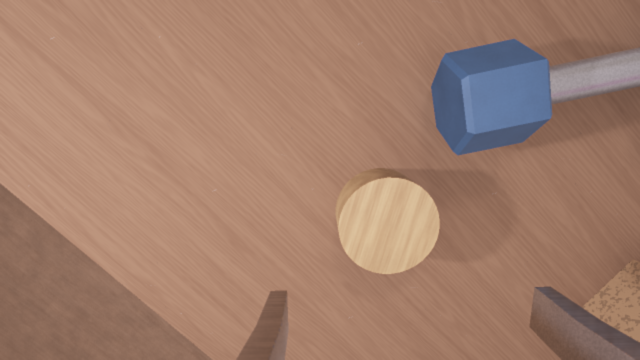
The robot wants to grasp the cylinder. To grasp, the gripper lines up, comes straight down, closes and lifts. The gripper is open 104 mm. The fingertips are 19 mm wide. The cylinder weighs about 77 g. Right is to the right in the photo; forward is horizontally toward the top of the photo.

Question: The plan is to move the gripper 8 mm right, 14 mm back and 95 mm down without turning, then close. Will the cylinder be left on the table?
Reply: No

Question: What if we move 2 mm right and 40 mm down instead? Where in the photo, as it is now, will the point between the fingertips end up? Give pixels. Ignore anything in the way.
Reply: (393, 266)

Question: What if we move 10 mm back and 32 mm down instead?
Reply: (392, 291)
